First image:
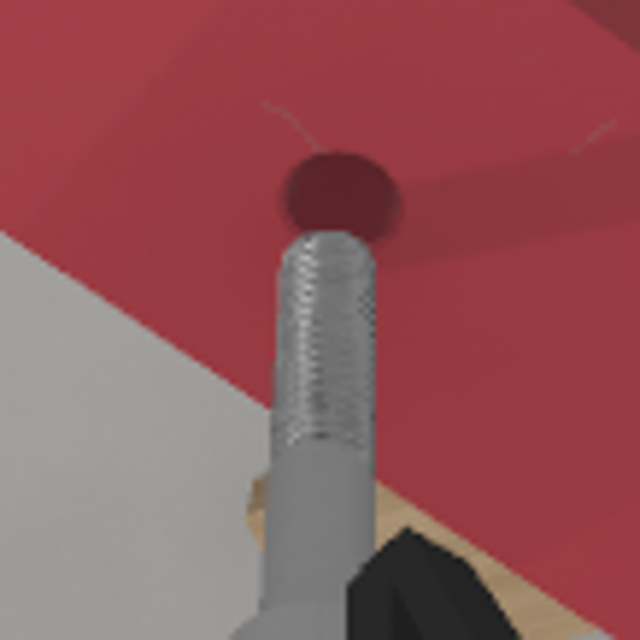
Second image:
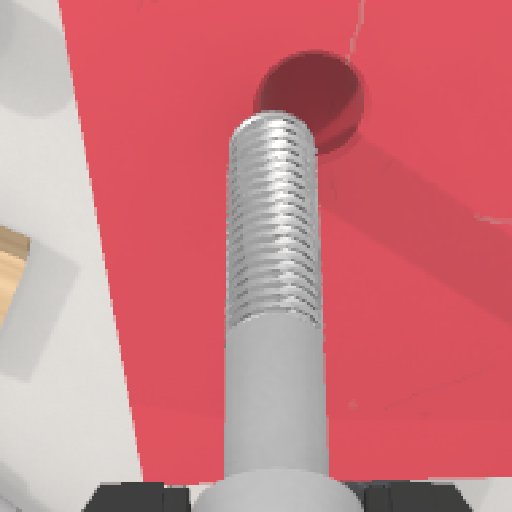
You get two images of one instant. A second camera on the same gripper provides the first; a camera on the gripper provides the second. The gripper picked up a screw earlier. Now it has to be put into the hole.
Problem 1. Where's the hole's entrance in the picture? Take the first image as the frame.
(341,205)
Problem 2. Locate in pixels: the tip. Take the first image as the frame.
(328,265)
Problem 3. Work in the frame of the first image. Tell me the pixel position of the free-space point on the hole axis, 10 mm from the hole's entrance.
(326,278)
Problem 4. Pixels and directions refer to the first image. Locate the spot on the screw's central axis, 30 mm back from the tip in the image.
(318,552)
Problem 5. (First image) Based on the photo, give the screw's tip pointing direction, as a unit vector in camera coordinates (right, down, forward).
[-0.02, -0.47, 0.88]
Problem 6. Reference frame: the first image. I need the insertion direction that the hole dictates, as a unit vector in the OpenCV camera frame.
[0.08, -0.39, 0.92]
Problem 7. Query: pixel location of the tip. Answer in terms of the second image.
(272,148)
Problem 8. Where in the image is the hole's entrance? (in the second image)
(312,110)
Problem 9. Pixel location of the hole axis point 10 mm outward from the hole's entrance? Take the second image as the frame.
(316,174)
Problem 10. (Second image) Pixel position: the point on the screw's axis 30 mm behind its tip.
(275,413)
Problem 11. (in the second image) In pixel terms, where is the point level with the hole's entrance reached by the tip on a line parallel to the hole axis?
(271,131)
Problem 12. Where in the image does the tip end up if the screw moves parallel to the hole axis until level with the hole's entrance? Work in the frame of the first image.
(332,245)
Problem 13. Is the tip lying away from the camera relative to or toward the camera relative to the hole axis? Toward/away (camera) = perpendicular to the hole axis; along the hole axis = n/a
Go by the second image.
away
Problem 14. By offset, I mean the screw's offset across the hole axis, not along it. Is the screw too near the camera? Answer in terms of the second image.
No
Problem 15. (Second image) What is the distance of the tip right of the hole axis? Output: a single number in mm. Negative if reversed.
-3.7
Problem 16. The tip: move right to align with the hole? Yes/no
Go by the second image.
yes
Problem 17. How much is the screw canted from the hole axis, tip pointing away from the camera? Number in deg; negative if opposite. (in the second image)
-7
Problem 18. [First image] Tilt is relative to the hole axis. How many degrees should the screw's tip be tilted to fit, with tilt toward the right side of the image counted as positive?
6°
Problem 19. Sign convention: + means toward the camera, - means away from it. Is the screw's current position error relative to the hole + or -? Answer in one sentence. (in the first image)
The error is -.
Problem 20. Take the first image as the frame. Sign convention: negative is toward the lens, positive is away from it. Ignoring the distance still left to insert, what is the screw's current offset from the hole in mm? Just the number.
4.1
